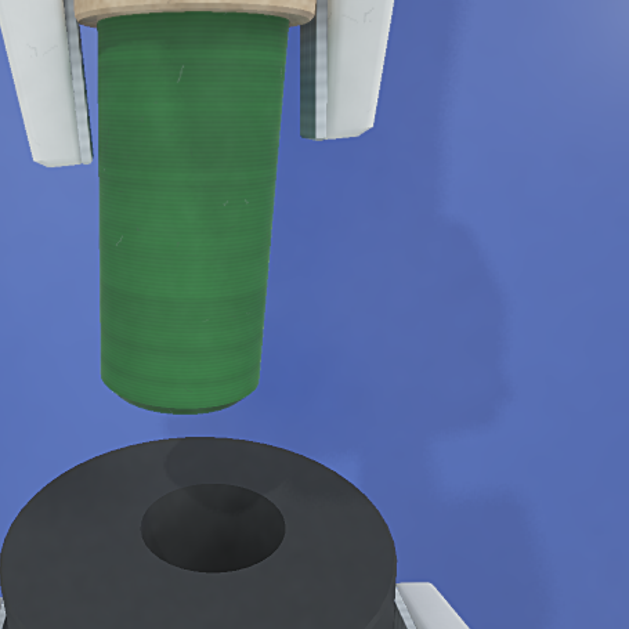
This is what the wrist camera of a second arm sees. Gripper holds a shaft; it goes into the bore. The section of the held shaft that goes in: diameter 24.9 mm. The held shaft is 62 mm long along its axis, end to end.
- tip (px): (178, 384)
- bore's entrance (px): (211, 523)
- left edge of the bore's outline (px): (140, 526)
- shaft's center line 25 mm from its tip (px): (184, 228)
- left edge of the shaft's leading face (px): (113, 382)
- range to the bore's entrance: 12.1 cm
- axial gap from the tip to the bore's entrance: 29 mm
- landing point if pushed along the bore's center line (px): (189, 534)

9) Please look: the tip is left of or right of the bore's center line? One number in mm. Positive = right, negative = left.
-4

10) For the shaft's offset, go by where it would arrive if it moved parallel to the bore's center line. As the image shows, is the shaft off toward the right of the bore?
No

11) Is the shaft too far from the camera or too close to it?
Too close to the camera, by 3 mm.

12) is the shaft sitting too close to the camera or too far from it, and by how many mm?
too close to the camera, 3 mm

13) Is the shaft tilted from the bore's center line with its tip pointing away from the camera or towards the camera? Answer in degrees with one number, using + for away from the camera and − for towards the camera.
0

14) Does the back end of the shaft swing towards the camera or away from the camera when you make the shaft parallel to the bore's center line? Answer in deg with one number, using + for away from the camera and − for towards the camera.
0

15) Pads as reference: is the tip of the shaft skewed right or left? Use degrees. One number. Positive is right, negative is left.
-6

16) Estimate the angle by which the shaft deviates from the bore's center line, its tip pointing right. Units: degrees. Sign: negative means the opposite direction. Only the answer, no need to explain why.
-6

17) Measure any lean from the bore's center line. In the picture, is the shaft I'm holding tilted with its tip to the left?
Yes
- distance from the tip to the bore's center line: 5 mm
